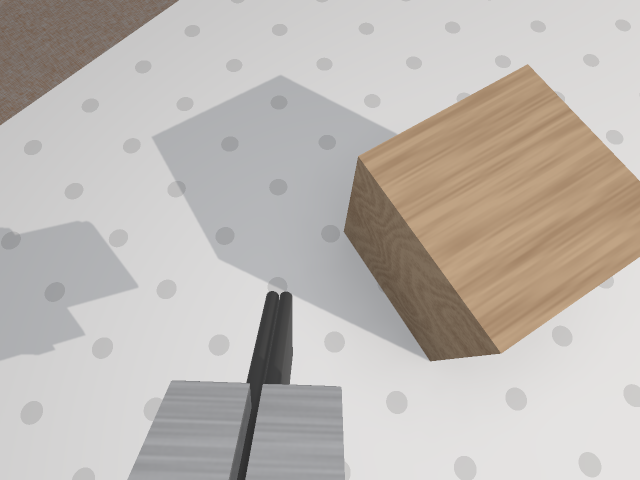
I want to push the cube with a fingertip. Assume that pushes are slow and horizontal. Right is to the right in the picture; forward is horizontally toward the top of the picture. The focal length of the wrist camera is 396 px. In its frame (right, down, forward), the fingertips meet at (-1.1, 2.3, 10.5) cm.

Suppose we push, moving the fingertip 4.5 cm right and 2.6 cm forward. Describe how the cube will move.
It slides along with almost no turn.

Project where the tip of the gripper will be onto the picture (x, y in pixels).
(441, 235)

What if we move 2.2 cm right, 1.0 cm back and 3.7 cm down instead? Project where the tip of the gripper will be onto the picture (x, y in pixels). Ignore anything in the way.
(350, 369)

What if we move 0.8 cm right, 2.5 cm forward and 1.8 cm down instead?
(311, 256)

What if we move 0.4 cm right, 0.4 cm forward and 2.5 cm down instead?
(300, 323)

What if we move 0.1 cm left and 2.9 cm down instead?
(283, 336)

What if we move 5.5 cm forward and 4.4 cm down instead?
(293, 204)
